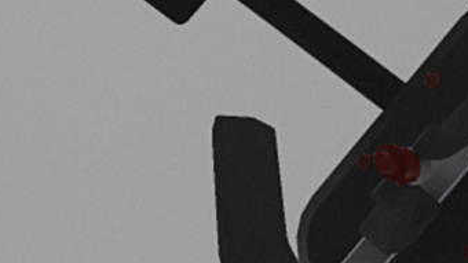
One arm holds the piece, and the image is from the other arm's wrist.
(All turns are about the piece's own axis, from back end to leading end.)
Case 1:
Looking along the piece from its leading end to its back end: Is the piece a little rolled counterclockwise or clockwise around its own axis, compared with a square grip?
Clockwise
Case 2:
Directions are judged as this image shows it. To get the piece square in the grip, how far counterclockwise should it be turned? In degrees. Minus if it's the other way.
26
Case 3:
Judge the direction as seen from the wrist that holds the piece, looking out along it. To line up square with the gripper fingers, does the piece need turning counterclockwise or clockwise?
Clockwise
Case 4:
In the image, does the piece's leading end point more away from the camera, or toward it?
Toward
